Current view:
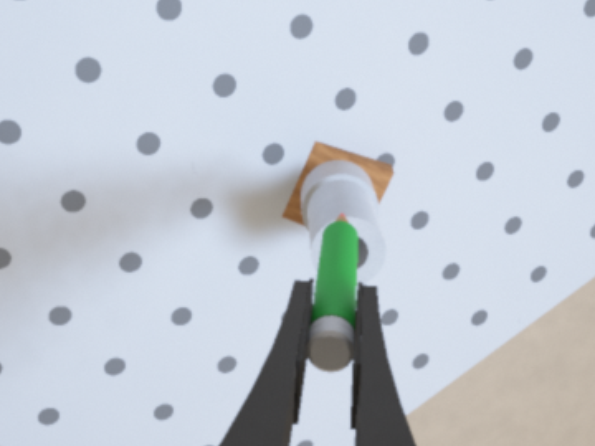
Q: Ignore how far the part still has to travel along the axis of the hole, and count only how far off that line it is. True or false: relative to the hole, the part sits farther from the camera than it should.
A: False
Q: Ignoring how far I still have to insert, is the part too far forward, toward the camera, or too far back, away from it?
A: It's too far forward.
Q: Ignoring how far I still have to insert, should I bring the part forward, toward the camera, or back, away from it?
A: I should bring it back.
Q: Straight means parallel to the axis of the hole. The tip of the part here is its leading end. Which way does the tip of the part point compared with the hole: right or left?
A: Right
